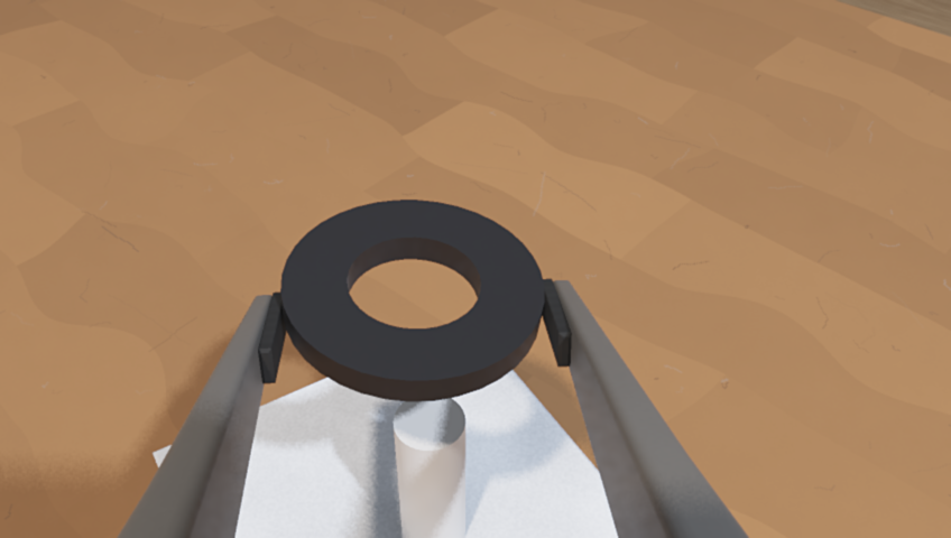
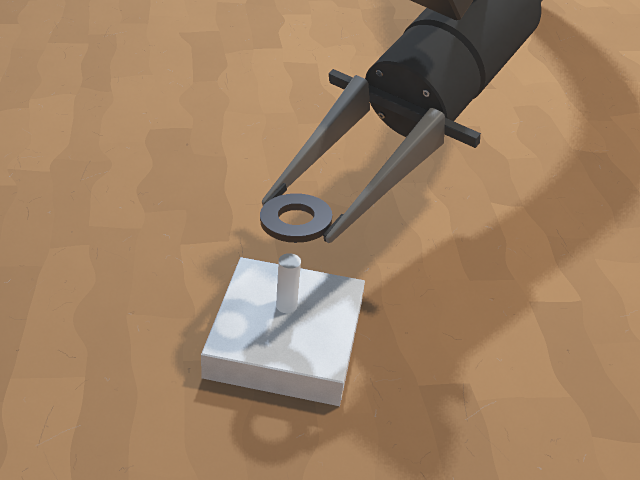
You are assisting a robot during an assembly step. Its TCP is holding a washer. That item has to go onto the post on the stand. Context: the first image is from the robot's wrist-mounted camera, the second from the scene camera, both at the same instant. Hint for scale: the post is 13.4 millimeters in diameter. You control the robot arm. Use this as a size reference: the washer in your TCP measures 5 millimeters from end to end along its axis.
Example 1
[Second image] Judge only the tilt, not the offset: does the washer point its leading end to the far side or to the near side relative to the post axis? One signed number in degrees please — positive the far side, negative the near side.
-2.5

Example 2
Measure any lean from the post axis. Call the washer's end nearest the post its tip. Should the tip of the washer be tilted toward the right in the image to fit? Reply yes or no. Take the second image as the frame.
no

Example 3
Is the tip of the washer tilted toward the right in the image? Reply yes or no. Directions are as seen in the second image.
yes
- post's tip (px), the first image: (429, 420)
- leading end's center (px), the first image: (413, 302)
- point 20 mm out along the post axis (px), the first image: (426, 346)
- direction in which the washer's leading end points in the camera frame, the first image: [-0.09, 0.74, 0.67]
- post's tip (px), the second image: (289, 260)
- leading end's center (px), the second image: (296, 220)
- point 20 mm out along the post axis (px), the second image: (291, 235)
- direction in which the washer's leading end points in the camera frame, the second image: [-0.01, 0.79, 0.62]
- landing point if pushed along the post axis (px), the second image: (293, 261)
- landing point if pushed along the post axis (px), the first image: (419, 424)
